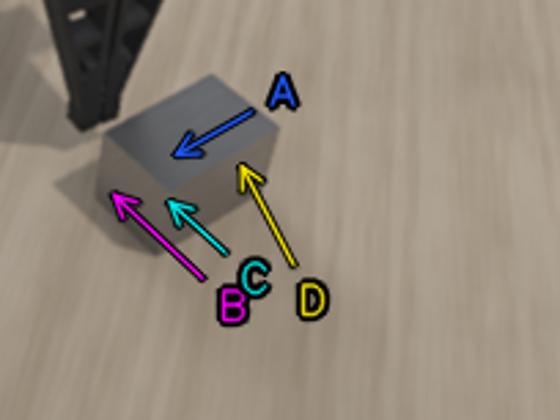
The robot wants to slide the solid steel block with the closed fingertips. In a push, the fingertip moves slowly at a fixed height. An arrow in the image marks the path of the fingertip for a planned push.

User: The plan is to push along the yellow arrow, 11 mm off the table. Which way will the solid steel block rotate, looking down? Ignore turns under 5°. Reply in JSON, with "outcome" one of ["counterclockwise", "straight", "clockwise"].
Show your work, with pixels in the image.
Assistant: The push goes from (293, 265) to (242, 166).
In the image, it goes mostly up.
The center of mass is at (185, 163). Projected to the push's height, it's at (182, 175).
The push's line passes right of the center of mass.
Pushing up, right of the center of mass, turns it counterclockwise.
Answer: {"outcome": "counterclockwise"}
